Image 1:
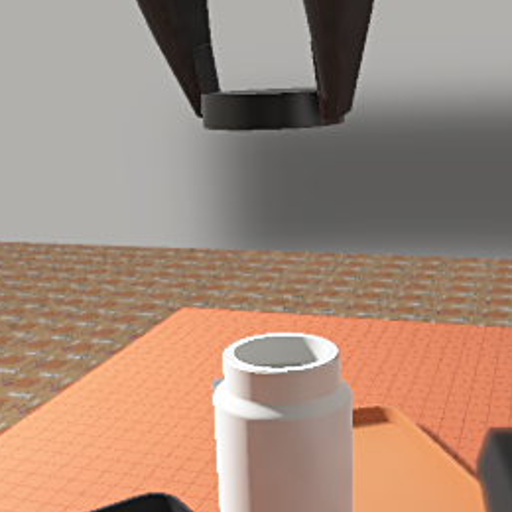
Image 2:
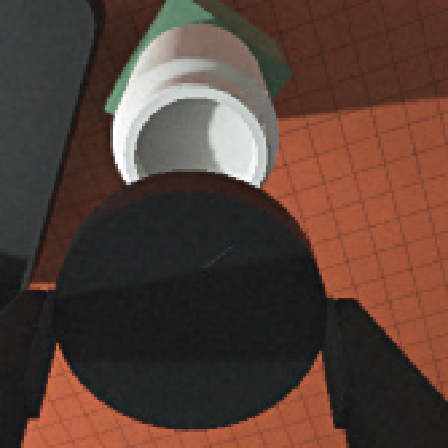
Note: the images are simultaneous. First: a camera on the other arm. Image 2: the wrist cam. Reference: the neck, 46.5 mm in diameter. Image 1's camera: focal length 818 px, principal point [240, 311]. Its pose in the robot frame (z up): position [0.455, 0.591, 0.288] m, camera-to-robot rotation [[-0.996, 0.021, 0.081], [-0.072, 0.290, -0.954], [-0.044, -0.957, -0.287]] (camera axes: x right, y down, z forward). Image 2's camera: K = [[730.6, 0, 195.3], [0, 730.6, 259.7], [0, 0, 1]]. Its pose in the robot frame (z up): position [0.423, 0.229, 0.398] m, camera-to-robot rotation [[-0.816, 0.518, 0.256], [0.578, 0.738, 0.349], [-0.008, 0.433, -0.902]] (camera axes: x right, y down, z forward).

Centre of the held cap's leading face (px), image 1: [273, 124]
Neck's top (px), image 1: [281, 350]
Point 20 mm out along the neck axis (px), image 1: [279, 302]
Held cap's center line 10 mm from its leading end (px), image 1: [272, 96]
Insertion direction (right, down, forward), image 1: [0.04, 0.96, 0.29]
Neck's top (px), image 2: [195, 158]
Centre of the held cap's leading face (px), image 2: [190, 291]
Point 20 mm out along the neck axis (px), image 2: [194, 179]
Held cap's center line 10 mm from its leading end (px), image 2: [189, 315]
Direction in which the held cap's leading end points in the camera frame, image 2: [0.01, -0.43, 0.90]
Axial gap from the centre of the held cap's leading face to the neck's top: 87.9 mm
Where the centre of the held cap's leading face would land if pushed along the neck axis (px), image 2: [194, 158]
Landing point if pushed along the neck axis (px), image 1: [280, 350]
